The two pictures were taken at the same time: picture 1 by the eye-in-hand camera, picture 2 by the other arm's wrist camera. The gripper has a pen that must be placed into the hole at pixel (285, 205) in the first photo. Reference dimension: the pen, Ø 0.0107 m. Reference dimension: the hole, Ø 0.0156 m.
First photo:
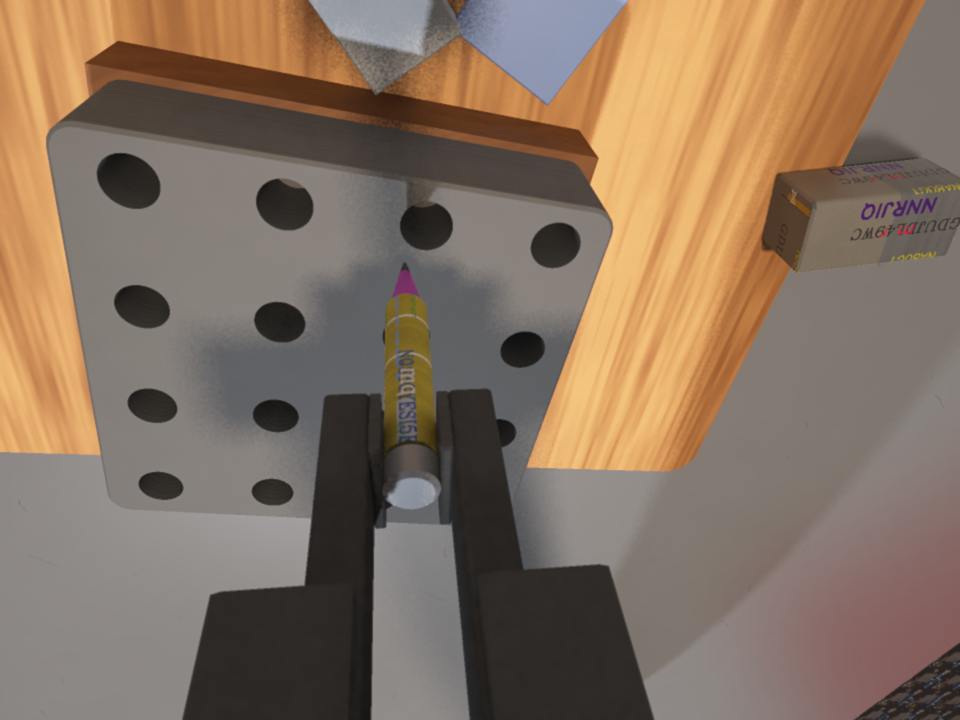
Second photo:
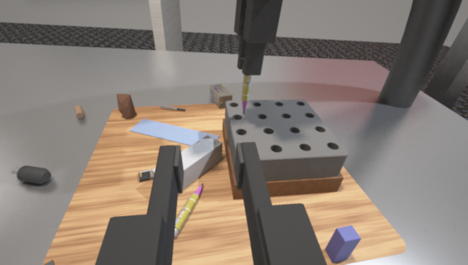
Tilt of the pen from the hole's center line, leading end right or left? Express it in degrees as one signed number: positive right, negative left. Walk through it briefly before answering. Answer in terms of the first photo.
Leading end at (404, 263)
50 mm back along its center line: (408, 373)
If it were straight, that would be at (409, 372)
The difference has a component of 0.6 px left
At about 4.41 px/mm, that's 0.6 / 4.41 = 0.1 mm
Its back end leans asin(0.1 / 50) = 0° that way
Answer: 0

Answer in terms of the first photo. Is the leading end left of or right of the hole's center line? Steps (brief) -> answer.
Leading end at (404, 263), hole at (285, 205)
Gap along the axis ≈ 8.8 mm
Pushed straight in, it lands at (404, 249)
Its miss has a component of 123.4 px right
Scale that way ≈ 3.56 px/mm
Offset = 123.4 / 3.56 = 34.7 mm
Answer: Right

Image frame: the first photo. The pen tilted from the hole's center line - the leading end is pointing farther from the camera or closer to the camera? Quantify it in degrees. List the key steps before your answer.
If it were straight, the pen would be seen about 29° from end-on
It's seen about 30° from end-on
Its back end leans 30 - 29 = 1° farther from the camera, so its leading end points closer to the camera
Answer: 1° closer

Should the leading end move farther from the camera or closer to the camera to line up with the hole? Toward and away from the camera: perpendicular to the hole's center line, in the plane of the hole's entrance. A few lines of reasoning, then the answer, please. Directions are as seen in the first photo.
The first photo: leading end at (404, 263), hole at (285, 205)
The second photo: leading end at (243, 114), hole at (241, 131)
Let g be the gap along the axis, d the offset away from the first photo's camera, and s the offset to the right in the first photo
s ≈ 34.7 mm
In the first photo it looks 4.6 mm out along the axis: 0.43 g + 0.88 d - 0.19 s = 4.6
In the second photo it looks 27.7 mm out along the axis: 0.82 g + 0.12 d + 0.56 s = 27.7
Solving: g = 8.9 mm, d = 8.4 mm
Answer: Closer
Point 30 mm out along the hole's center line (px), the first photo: (269, 257)
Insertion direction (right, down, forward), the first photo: [-0.11, -0.61, 0.79]
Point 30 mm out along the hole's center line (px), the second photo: (243, 113)
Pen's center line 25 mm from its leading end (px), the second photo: (245, 99)
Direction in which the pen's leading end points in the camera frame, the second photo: [-0.06, 0.81, 0.58]
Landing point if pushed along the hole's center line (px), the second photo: (243, 118)

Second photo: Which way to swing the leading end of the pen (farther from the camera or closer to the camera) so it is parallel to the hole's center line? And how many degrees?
0°

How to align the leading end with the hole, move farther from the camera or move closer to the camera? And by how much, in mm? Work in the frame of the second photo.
35.6 mm closer

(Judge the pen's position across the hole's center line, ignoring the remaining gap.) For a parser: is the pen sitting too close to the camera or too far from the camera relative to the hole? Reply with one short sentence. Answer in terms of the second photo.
It is too far from the camera.
